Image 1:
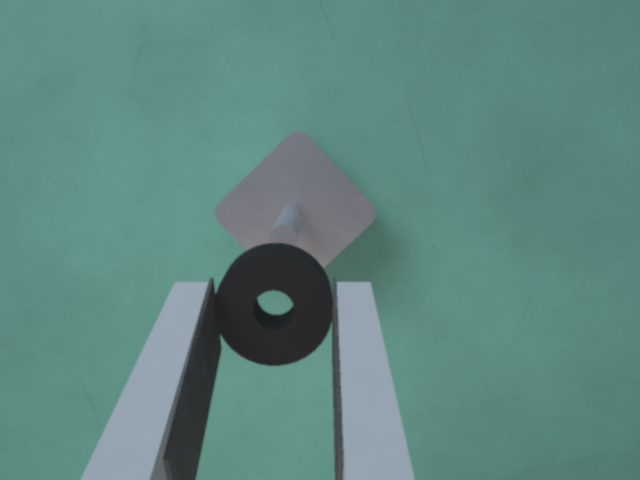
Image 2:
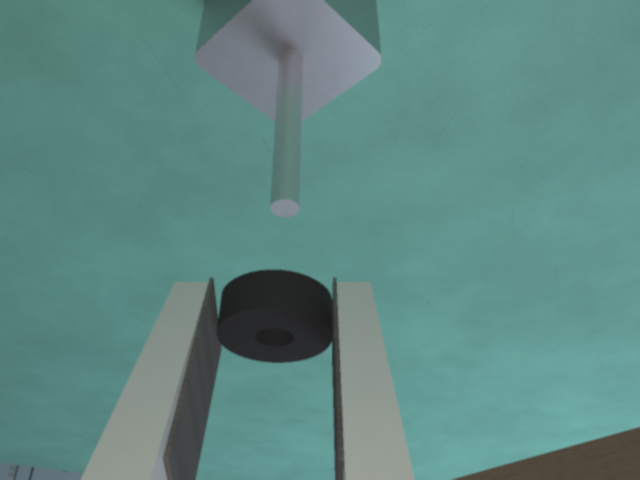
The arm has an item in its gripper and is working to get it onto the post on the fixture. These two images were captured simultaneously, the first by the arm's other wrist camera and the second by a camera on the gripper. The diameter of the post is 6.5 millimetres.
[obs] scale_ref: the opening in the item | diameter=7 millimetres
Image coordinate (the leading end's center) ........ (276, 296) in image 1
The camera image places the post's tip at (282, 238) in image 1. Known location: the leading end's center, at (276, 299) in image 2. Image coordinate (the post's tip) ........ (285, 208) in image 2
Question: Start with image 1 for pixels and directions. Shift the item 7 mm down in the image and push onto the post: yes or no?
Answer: No. That move goes the wrong way. Tilt the item's back end 3 degrees up in the image, pivoting on its leading end. Shift the item 7 mm up in the image. Then slide it straight on.
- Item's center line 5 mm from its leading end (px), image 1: (274, 305)
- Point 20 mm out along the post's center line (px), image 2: (281, 288)
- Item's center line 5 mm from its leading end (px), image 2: (275, 323)
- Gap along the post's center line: 26 mm
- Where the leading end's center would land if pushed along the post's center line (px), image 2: (281, 189)
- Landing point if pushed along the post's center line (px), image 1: (284, 268)
